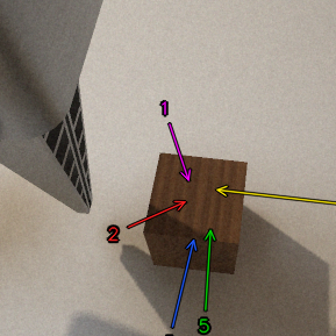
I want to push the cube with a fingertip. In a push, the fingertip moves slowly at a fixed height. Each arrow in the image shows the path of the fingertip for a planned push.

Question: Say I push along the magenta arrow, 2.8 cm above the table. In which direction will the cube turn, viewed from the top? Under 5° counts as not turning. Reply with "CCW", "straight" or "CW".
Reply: straight

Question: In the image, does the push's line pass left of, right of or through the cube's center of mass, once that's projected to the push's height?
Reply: Through it

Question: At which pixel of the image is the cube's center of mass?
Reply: (198, 216)

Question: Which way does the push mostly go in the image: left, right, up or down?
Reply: down

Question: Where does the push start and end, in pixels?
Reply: From (169, 123) to (188, 179)
